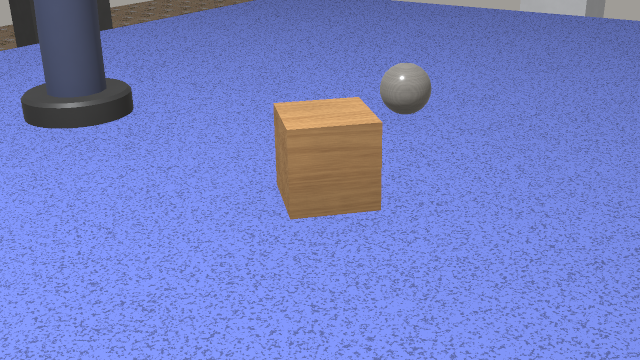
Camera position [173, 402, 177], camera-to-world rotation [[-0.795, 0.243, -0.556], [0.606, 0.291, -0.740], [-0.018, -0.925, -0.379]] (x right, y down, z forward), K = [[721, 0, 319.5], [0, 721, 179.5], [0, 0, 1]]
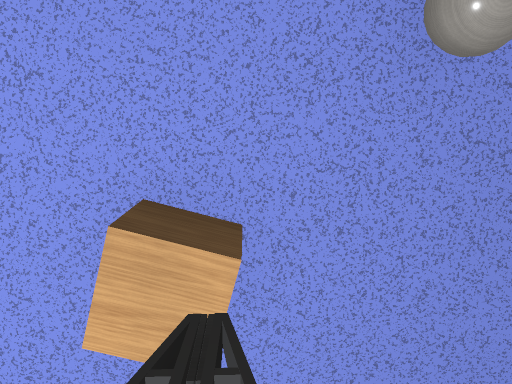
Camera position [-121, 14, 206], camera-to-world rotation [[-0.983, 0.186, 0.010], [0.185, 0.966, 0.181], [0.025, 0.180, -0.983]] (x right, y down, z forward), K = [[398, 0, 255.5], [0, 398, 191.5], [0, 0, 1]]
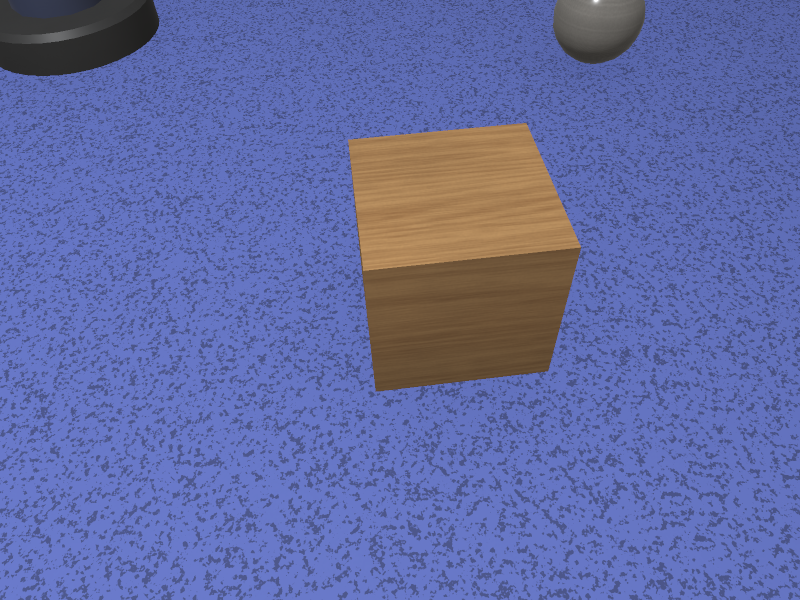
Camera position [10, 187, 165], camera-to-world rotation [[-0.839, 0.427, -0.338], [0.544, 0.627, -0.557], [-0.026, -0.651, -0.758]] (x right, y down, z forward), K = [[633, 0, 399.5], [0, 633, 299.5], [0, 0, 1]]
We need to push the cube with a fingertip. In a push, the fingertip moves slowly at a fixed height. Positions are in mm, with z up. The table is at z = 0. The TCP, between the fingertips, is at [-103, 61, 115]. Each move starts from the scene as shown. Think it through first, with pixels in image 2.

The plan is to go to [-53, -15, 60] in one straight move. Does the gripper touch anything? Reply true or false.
Path of the gripper's tip: [208, 324] to [36, 72]
Height above the table: 115 mm to 60 mm
Nothing is in the way.
Answer: false

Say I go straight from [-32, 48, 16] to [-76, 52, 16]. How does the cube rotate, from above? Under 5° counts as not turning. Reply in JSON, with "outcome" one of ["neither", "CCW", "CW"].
Center of mass: [172, 278]
Path: [80, 223] to [170, 215]
Looking along the push, its line passes 28 mm left of the center of mass.
Pushing on the left turns it clockwise.
Answer: {"outcome": "CW"}

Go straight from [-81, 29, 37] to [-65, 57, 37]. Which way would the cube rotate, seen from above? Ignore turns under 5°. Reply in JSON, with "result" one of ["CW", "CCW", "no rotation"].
Center of mass: [172, 278]
Path: [160, 171] to [138, 242]
Looking along the push, its line passes 18 mm right of the center of mass.
Pushing on the right turns it counterclockwise.
Answer: {"result": "CCW"}
